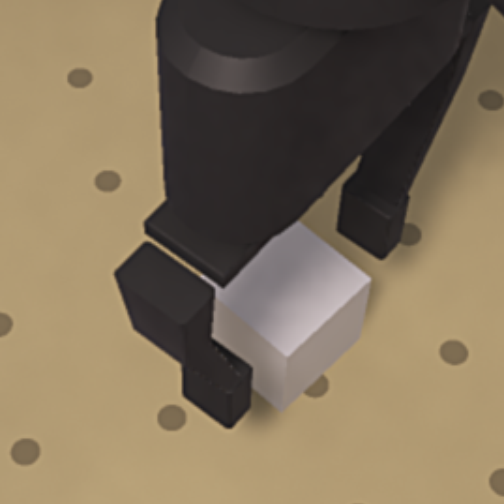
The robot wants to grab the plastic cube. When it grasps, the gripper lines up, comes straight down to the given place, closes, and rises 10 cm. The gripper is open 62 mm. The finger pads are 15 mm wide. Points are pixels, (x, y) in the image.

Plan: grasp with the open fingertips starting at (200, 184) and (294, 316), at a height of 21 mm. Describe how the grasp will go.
A finger hits the plastic cube on the way in.
